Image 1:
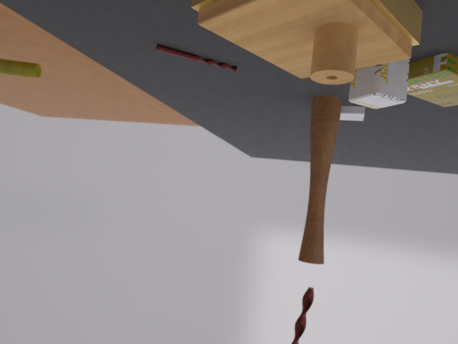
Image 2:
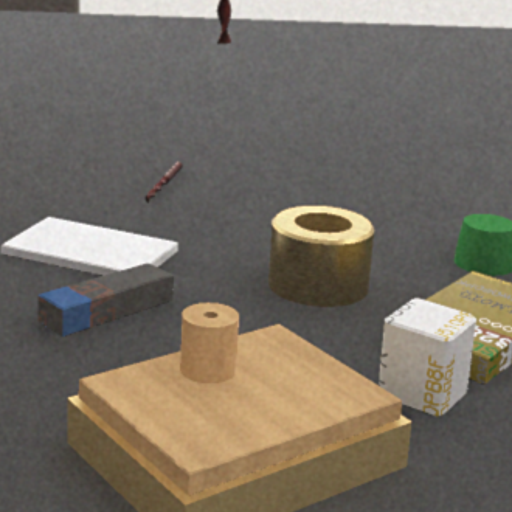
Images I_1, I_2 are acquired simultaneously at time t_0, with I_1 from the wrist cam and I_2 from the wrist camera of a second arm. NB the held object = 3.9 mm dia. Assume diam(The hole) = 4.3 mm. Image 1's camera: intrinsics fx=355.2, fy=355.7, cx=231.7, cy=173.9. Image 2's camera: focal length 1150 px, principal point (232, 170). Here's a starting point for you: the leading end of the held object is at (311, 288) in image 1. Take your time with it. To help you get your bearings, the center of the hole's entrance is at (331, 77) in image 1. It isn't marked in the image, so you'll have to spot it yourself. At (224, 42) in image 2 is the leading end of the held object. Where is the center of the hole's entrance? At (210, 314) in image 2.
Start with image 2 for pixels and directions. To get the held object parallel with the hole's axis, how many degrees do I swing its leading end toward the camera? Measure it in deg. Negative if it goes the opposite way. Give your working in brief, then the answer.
If it were straight, the held object would be seen about 78° from end-on
It's seen about 68° from end-on
Its tail end leans 78 - 68 = 10° toward the camera, so its leading end points away from the camera
Final answer: 10
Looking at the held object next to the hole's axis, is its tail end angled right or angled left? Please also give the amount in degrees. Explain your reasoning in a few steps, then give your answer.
Leading end at (224, 42)
10 mm back along its center line: (224, 7)
If it were straight, that would be at (226, 5)
The difference has a component of 1.9 px left
At about 3.83 px/mm, that's 1.9 / 3.83 = 0.5 mm
Its tail end leans asin(0.5 / 10) = 3° that way, so its leading end points right
Final answer: 3° left
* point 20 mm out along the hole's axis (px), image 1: (326, 129)
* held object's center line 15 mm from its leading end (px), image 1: (299, 328)
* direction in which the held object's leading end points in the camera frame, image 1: [0.30, -0.95, 0.07]
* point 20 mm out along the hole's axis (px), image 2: (213, 249)
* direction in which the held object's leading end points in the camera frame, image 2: [0.00, 0.88, 0.48]
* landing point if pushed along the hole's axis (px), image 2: (211, 314)
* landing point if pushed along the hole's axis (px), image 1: (331, 77)
